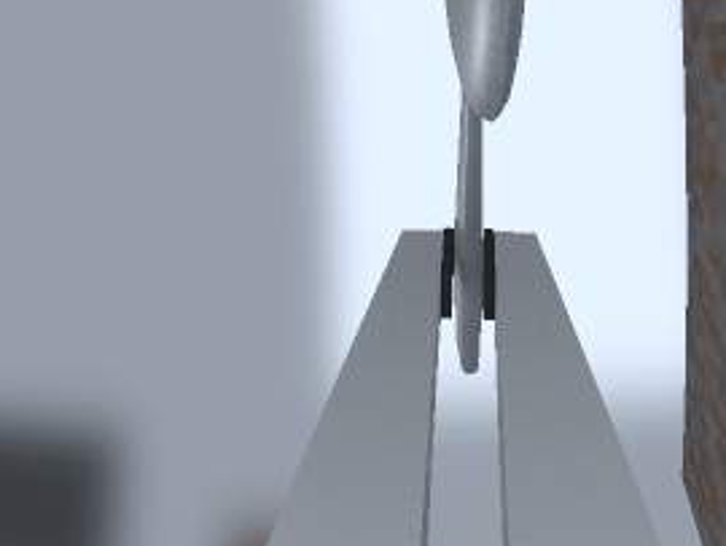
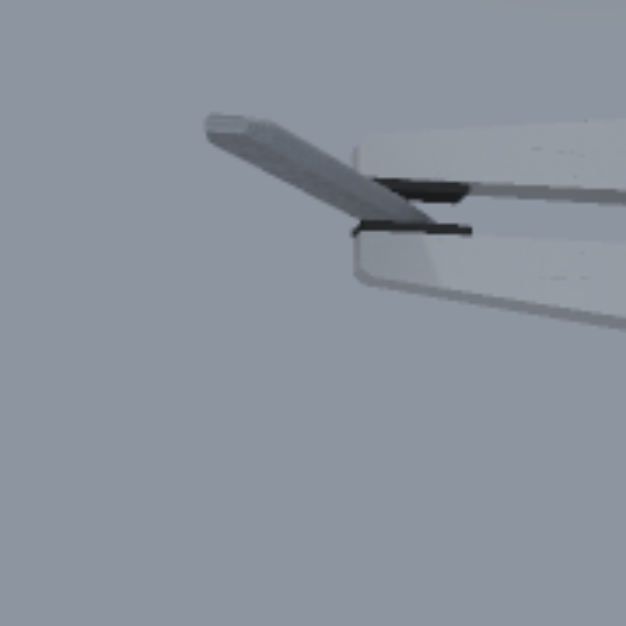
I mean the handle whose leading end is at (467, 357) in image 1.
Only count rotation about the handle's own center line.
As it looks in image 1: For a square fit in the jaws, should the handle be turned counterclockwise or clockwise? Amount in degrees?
10 deg clockwise
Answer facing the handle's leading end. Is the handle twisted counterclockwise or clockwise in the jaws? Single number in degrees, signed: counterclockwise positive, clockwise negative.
-10
